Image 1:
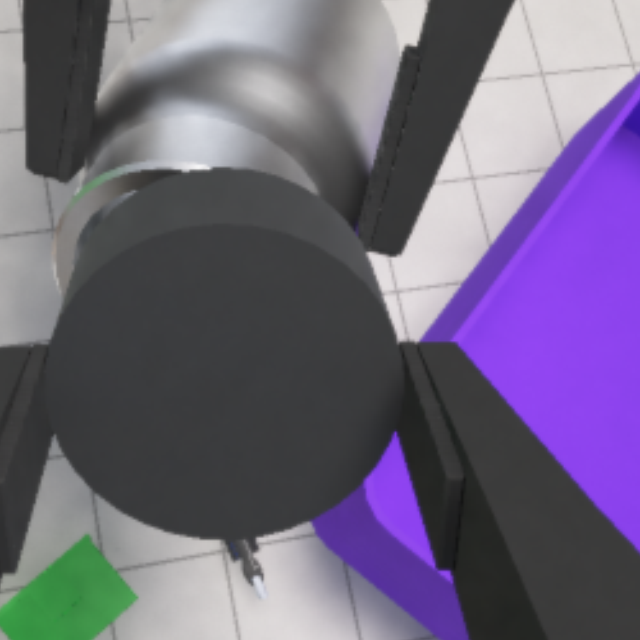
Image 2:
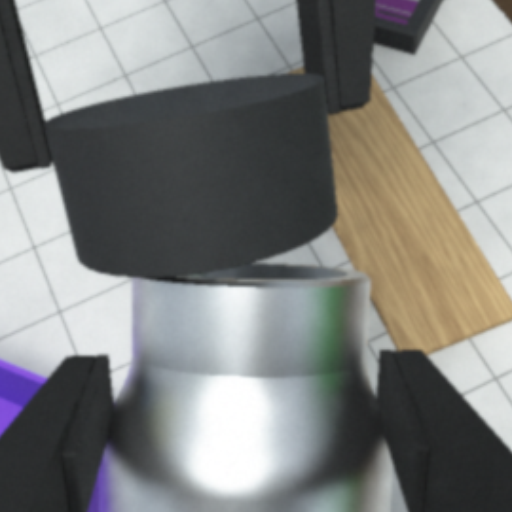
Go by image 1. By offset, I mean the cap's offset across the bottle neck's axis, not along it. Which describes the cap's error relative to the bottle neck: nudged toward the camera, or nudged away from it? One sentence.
It's nudged toward the camera.
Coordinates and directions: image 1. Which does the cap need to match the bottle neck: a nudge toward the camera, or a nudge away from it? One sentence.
It needs a nudge away from the camera.
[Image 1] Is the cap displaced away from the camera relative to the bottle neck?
No
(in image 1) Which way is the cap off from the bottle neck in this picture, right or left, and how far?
Right, 8.8 mm
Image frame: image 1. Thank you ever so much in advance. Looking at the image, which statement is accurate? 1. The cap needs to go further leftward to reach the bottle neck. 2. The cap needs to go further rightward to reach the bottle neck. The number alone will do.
1
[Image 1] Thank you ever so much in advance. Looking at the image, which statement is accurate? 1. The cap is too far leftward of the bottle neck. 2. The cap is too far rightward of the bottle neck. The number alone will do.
2
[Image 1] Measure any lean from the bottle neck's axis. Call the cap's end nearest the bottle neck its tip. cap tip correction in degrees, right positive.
8
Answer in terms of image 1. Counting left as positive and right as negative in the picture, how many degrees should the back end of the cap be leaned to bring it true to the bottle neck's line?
8°
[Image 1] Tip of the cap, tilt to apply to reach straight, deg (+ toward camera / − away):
16°
